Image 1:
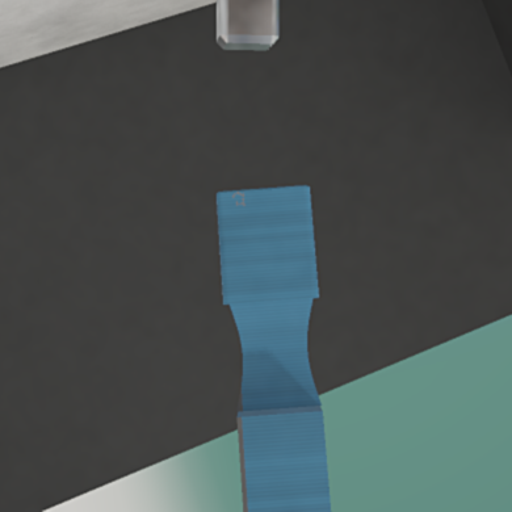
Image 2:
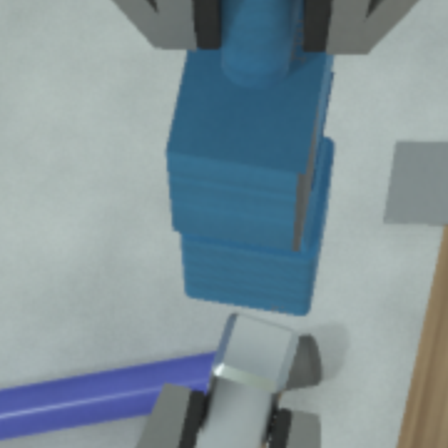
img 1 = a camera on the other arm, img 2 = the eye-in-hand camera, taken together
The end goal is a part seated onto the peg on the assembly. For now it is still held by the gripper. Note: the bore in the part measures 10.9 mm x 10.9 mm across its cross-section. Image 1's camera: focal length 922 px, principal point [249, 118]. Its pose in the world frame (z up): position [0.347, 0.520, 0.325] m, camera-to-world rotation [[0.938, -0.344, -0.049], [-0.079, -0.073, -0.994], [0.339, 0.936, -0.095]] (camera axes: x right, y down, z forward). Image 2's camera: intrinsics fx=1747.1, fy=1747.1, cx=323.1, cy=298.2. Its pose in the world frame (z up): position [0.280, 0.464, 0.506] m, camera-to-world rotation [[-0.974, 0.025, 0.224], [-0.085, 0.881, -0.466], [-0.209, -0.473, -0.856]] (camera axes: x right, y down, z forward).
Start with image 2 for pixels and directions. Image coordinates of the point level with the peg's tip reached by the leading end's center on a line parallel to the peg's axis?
[236, 339]

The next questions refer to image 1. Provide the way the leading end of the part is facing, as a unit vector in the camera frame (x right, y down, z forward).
[-0.07, -0.98, 0.19]

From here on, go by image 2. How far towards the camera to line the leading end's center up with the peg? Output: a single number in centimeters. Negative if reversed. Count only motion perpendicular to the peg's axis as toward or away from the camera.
0.05

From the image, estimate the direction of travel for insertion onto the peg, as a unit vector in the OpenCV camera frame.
[-0.14, 0.45, 0.88]

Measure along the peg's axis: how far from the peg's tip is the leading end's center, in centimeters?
2.59 cm

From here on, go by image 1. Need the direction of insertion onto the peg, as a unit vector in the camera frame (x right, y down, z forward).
[0.01, -1.00, 0.07]

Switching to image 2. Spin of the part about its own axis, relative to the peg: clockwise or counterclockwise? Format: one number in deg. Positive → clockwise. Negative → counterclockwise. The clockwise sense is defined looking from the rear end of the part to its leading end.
-7

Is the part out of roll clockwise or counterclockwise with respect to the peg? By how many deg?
Counterclockwise, 7°

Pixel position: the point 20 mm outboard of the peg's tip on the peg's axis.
[273, 281]

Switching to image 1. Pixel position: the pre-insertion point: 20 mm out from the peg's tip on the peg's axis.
[246, 159]

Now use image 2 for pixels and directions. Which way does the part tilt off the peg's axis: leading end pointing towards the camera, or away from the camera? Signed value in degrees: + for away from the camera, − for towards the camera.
7

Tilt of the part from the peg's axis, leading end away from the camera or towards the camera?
Away

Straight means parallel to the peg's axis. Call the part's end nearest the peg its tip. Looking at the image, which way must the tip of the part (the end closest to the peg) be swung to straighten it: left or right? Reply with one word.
left

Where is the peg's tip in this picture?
[256, 348]

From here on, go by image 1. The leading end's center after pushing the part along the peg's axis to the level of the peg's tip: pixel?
[263, 47]

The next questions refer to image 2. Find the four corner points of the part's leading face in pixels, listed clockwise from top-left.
[206, 183], [329, 203], [308, 318], [182, 297]

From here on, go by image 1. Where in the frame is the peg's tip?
[247, 46]

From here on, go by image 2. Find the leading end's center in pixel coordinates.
[256, 250]

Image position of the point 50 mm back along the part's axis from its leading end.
[261, 53]

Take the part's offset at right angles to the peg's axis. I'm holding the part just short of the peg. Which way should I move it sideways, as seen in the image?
Right.

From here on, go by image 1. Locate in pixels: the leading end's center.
[262, 193]
